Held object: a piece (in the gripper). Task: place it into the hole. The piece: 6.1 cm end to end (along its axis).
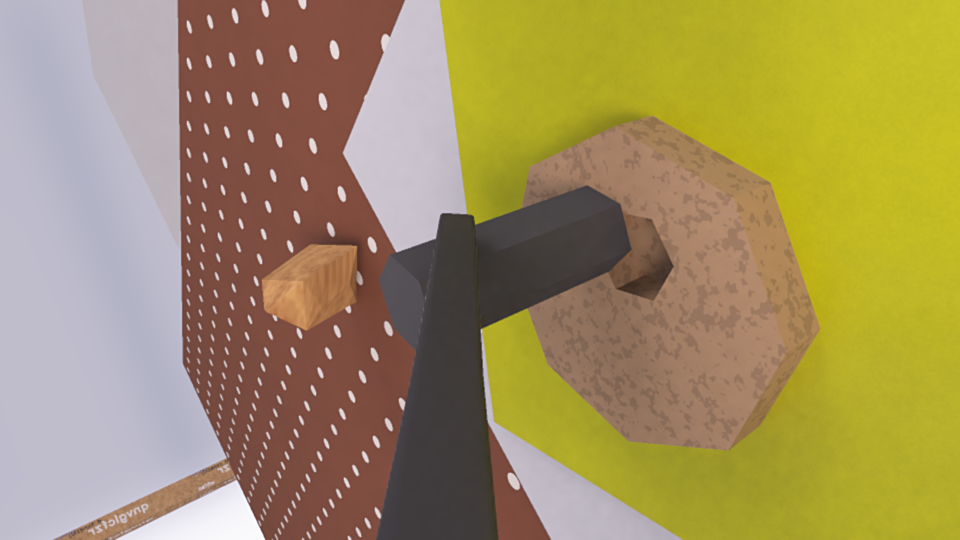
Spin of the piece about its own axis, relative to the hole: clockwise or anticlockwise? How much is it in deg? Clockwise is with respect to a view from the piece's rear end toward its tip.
16° clockwise

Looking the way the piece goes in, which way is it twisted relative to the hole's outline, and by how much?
Clockwise, 16°

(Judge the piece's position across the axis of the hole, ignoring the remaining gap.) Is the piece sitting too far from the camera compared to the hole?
Yes

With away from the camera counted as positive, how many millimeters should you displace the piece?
-7 mm

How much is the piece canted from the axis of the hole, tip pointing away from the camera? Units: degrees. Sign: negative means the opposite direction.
-3

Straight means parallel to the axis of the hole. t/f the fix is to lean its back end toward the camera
true

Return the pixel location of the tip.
[598, 228]

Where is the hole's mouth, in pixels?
[632, 255]

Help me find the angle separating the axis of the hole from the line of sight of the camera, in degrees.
45

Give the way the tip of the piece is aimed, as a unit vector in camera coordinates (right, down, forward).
[0.81, -0.32, 0.50]

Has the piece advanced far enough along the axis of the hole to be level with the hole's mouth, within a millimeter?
Yes

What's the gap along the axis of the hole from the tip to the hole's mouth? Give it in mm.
1 mm

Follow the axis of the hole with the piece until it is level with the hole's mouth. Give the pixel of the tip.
[599, 228]

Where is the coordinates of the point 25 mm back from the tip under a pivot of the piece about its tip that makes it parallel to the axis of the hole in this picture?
[530, 256]

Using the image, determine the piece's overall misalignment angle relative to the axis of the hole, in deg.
3
